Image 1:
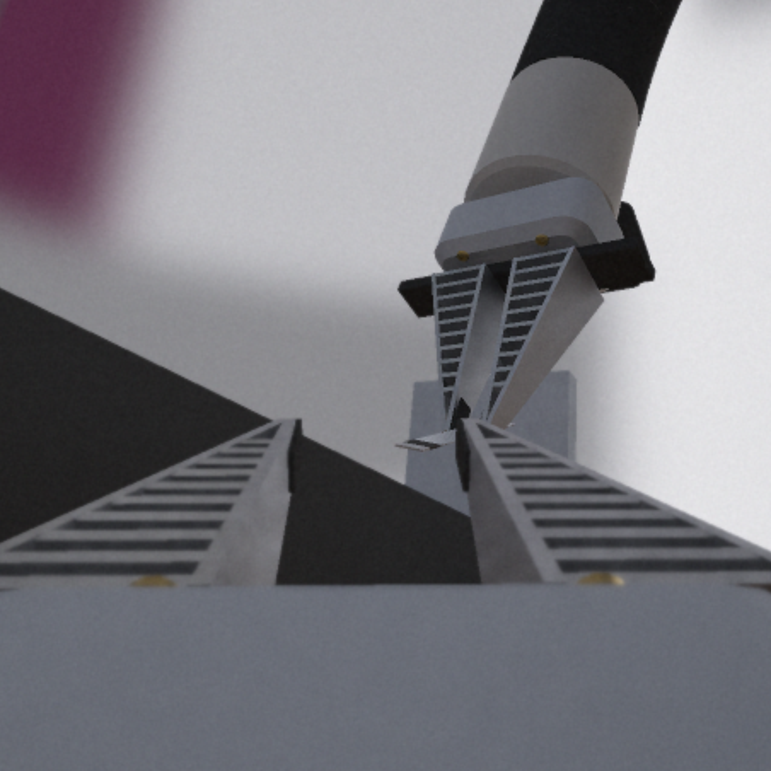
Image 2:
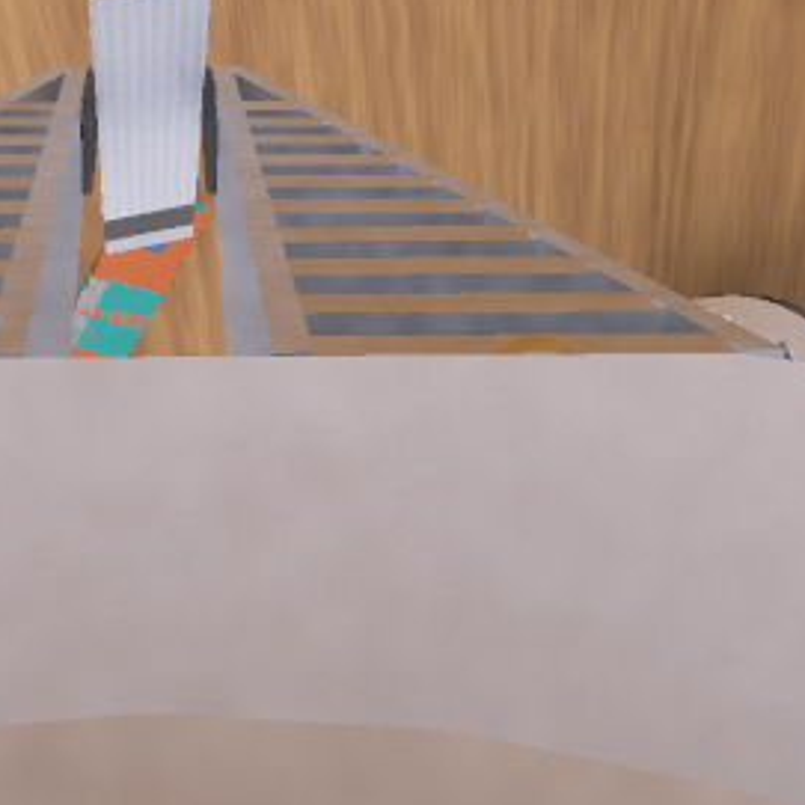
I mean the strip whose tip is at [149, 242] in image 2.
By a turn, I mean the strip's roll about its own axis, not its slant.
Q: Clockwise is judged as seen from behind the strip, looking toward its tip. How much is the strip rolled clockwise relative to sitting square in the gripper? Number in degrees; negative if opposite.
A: -12
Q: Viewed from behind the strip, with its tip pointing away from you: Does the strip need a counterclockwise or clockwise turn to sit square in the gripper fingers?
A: clockwise
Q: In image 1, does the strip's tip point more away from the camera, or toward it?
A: toward
